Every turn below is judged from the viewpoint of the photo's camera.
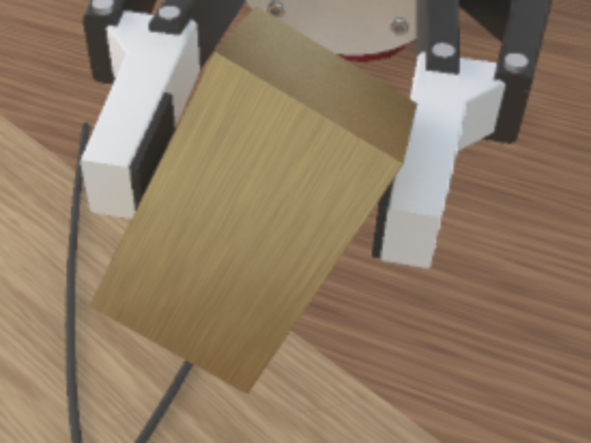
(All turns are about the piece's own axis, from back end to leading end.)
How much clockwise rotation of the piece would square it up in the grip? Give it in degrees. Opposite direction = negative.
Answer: -23
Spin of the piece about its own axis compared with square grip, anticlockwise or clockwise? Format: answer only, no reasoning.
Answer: clockwise
